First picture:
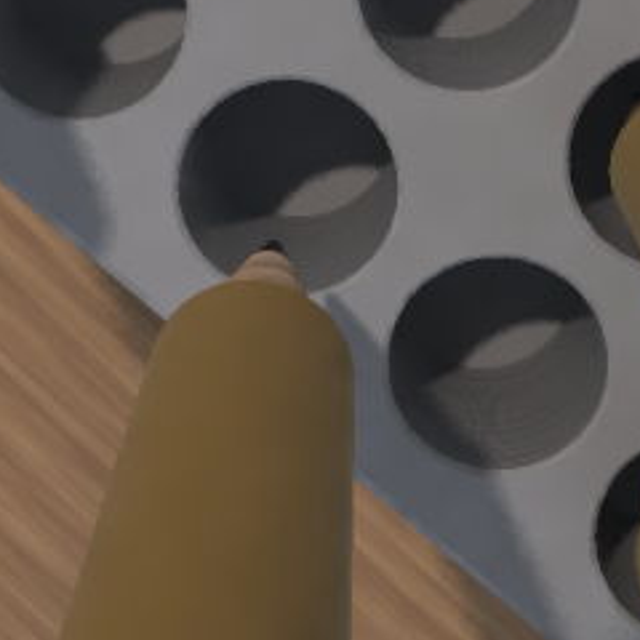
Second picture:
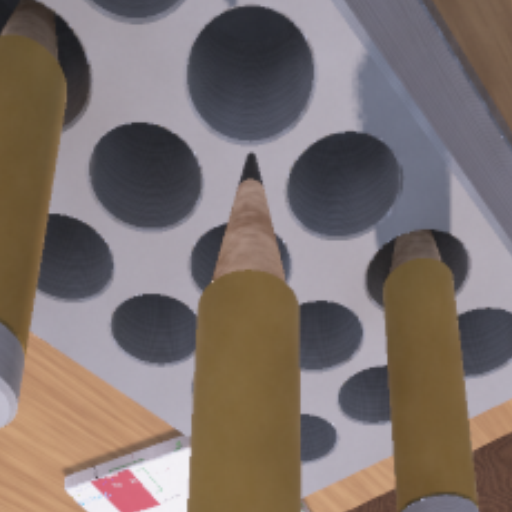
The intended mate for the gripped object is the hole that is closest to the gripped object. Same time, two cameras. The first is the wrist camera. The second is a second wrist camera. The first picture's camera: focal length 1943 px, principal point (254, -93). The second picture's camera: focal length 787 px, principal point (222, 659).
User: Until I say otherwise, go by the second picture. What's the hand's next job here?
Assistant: It's lined up and straight, so guide it straight in.
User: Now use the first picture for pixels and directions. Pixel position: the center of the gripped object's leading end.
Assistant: (273, 248)
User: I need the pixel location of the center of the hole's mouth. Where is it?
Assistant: (287, 189)
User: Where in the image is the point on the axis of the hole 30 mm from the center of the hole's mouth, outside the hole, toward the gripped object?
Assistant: (275, 267)
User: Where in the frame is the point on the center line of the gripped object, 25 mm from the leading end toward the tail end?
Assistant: (259, 328)
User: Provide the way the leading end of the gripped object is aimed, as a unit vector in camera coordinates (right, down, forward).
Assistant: [0.06, -0.11, 0.99]
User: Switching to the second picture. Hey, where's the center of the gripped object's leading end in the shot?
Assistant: (251, 156)
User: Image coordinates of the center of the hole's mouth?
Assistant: (250, 80)
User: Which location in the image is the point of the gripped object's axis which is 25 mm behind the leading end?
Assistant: (249, 255)
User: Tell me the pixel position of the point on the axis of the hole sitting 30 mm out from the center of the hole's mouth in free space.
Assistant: (247, 186)
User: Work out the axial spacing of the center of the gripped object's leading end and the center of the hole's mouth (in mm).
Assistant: 22.3
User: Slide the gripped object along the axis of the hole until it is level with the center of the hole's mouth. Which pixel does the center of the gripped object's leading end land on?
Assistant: (253, 79)
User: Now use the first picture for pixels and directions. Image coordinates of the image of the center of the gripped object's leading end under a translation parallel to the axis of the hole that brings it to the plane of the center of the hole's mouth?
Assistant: (282, 192)
